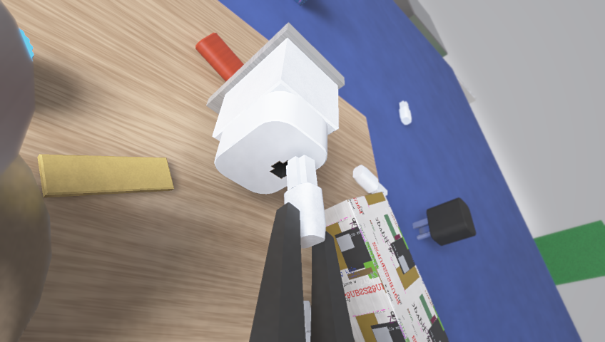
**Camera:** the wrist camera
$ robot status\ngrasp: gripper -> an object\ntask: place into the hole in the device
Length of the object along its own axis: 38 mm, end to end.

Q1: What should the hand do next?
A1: Swing the object's back end 8 degrees left and 6 degrees closer to the camera, pivoting on its tip. Move the object 7.0 mm left and 8.9 mm farther from the camera. Then push it straight in.
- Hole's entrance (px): (284, 169)
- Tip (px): (300, 162)
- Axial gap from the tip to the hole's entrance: 2.2 mm
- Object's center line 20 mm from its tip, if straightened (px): (297, 199)
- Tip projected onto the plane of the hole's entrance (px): (300, 158)
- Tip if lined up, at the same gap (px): (284, 173)
